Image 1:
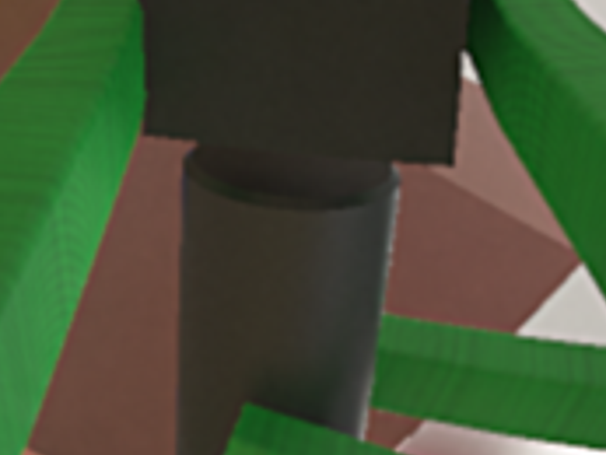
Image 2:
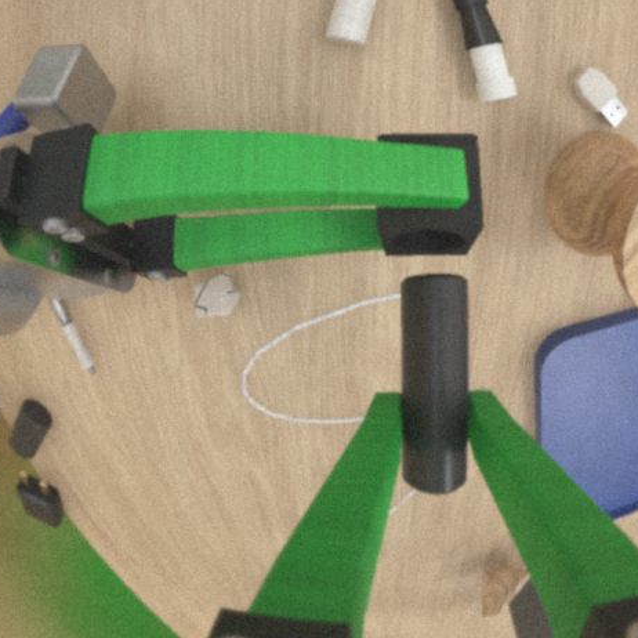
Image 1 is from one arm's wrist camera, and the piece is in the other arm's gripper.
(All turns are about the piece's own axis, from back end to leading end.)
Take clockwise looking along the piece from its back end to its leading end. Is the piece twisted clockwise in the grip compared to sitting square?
Yes
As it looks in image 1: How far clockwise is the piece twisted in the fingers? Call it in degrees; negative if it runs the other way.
-5
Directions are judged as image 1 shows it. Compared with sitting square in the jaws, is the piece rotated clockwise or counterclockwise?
Counterclockwise
